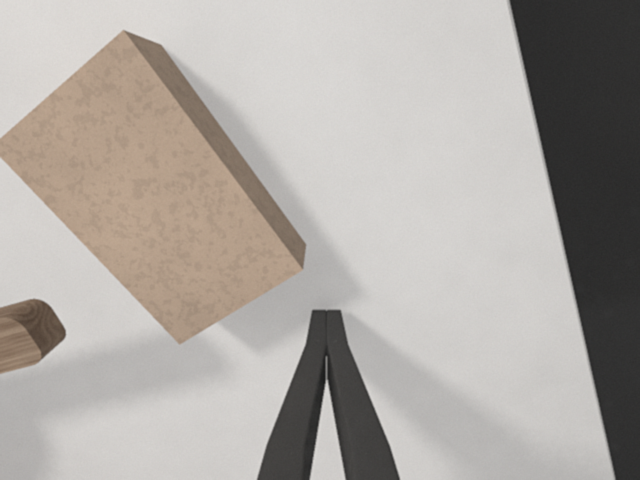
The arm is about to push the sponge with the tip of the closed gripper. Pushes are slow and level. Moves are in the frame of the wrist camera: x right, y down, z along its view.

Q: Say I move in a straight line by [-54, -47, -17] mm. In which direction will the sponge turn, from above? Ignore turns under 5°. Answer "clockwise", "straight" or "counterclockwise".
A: straight
